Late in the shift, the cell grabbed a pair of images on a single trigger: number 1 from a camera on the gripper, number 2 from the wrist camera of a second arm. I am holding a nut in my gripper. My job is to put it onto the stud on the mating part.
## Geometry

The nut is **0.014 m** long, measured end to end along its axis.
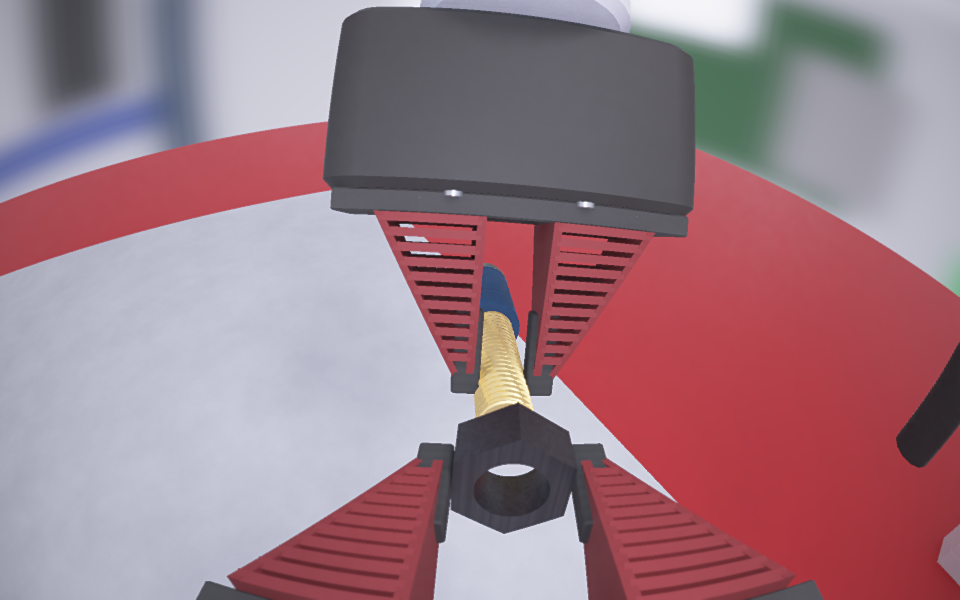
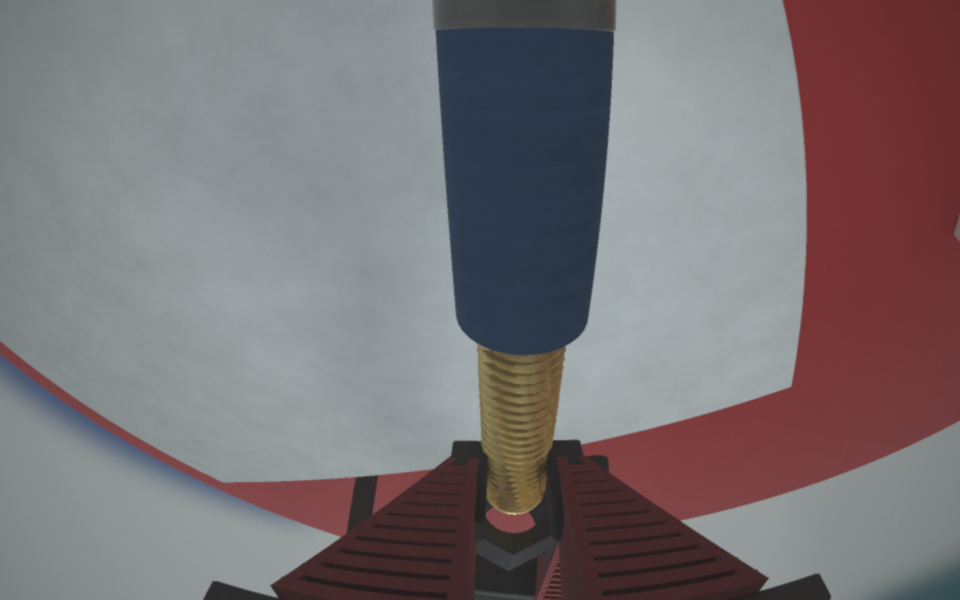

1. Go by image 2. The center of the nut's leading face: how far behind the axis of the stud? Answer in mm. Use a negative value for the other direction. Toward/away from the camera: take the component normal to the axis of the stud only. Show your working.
Image 2: leading end at [513, 506], stud at [514, 489]
Image 1: leading end at [510, 451], stud at [506, 425]
Let g be the gap along the axis, d the offset away from image 2's camera, and s the offset to the right in image 2
s ≈ -0.1 mm
In image 2 it looks 5.1 mm out along the axis: 0.49 g - 0.87 d = 5.1
In image 1 it looks 6.3 mm out along the axis: 0.62 g + 0.77 d + 0.14 s = 6.3
Solving: g = 10.3 mm, d = -0.1 mm
=> -0.1
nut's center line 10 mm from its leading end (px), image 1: [511, 480]
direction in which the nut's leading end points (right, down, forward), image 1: [0.03, -0.35, 0.94]
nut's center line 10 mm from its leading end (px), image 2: [509, 521]
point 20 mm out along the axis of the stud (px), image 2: [512, 520]
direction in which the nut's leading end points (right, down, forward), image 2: [0.05, -0.81, -0.58]
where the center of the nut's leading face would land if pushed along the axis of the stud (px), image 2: [514, 489]
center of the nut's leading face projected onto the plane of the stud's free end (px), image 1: [506, 425]
